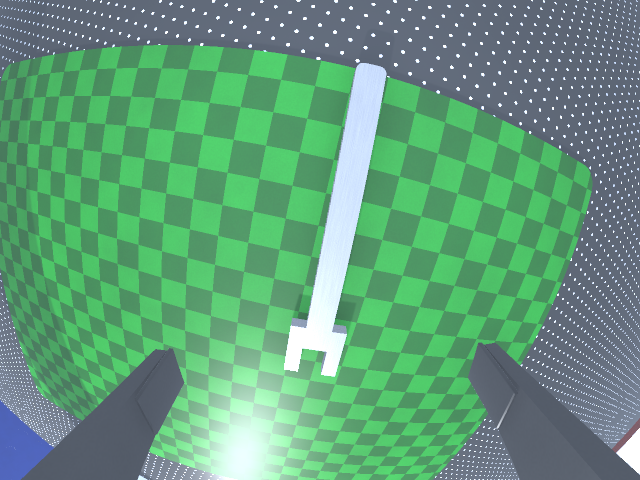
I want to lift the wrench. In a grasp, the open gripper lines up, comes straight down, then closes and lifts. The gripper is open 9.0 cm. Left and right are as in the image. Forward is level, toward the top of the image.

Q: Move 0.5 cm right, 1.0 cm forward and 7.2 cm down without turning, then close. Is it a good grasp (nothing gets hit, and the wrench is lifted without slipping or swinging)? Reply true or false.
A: true

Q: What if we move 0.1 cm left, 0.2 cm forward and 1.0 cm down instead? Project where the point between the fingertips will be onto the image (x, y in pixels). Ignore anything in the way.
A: [322, 348]
